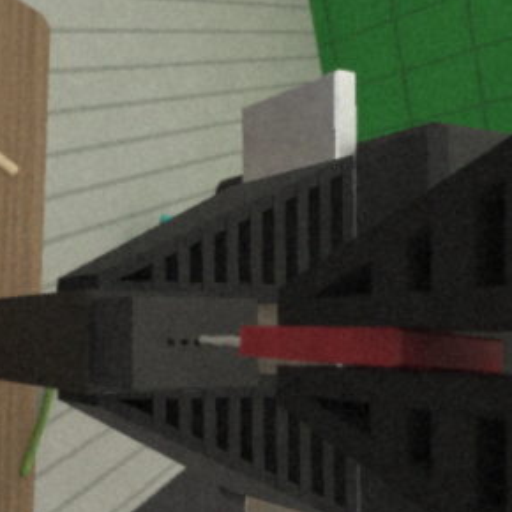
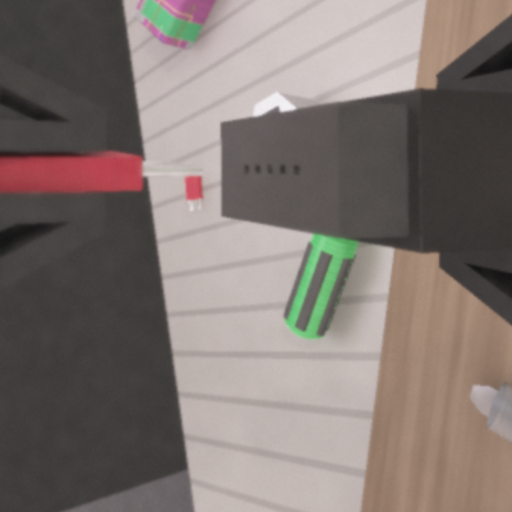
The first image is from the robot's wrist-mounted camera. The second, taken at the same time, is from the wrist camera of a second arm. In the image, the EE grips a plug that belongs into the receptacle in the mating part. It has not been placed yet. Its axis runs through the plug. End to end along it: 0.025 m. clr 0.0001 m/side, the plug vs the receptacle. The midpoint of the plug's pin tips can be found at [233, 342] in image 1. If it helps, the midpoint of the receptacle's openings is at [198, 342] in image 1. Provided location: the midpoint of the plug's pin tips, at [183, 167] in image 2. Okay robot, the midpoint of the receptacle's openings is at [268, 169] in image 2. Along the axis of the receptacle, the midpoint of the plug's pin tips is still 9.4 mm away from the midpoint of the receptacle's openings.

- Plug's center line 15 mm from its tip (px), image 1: [347, 347]
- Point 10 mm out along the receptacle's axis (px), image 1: [258, 343]
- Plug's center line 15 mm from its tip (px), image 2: [62, 169]
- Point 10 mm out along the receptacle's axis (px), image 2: [192, 169]
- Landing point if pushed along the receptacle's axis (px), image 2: [252, 168]
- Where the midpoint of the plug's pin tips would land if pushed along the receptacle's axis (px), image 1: [178, 341]
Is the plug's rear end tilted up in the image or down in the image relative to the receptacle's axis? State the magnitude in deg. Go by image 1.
1 degree down
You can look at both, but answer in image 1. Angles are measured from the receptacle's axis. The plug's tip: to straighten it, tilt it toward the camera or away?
Toward, by 2°.
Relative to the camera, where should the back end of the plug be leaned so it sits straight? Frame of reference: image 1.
Away from the camera
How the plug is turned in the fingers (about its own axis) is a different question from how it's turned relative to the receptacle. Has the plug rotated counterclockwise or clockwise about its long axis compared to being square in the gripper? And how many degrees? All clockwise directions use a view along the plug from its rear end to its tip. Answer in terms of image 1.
3 degrees clockwise
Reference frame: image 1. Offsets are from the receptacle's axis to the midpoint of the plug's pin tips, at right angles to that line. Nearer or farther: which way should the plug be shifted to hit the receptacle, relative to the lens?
Farther
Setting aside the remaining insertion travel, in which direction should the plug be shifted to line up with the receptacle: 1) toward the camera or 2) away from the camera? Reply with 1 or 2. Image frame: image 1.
2
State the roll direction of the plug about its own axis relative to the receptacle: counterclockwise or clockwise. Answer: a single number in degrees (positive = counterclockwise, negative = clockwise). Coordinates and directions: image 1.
-4
